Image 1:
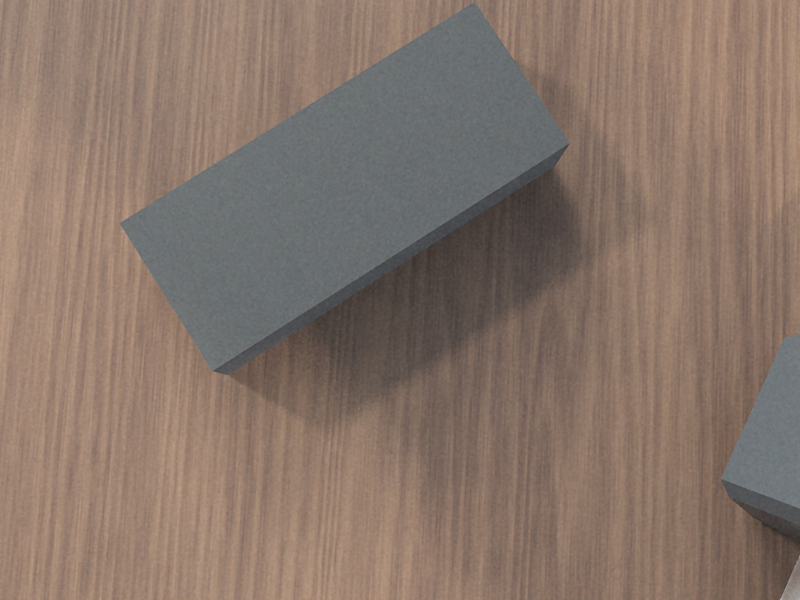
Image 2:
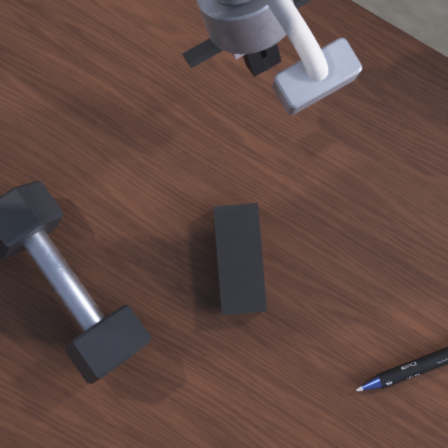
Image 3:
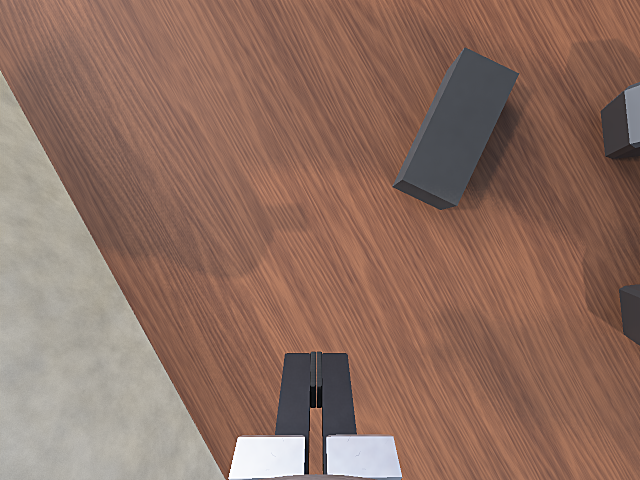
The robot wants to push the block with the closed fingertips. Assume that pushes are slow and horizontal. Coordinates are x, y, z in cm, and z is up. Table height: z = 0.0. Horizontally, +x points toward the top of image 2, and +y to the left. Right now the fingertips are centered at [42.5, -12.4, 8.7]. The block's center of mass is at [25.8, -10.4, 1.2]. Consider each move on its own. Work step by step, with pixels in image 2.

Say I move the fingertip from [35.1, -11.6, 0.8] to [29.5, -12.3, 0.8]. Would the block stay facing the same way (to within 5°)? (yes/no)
Center of mass: [239, 258]
Path: [251, 163] to [258, 221]
Looking along the push, its line passes 2.3 cm left of the center of mass.
Pushing on the left turns it clockwise.
Answer: no

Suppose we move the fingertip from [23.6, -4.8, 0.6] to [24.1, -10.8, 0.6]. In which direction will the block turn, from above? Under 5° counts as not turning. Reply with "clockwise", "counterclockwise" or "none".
Center of mass: [239, 258]
Path: [180, 282] to [243, 277]
Looking along the push, its line passes 1.8 cm right of the center of mass.
Pushing on the right turns it counterclockwise.
Answer: counterclockwise

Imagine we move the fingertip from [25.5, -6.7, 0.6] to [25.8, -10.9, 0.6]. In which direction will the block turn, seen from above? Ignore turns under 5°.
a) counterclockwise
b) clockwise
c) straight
Center of mass: [239, 258]
Path: [200, 262] to [244, 258]
The line of the push goes through the center of mass.
That leaves almost no lever to turn it.
Answer: c

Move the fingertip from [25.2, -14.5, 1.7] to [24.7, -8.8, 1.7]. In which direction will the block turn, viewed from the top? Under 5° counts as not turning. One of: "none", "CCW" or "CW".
Center of mass: [239, 258]
Path: [282, 265] to [223, 270]
Looking along the push, its line passes 1.0 cm left of the center of mass.
Pushing on the left turns it clockwise.
Answer: CW

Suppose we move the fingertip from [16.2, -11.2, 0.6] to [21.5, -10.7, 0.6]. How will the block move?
Center of mass: [239, 258]
Path: [247, 359] to [242, 303]
The line of the push goes through the center of mass.
That leaves almost no lever to turn it.
Answer: It slides along with almost no turn.
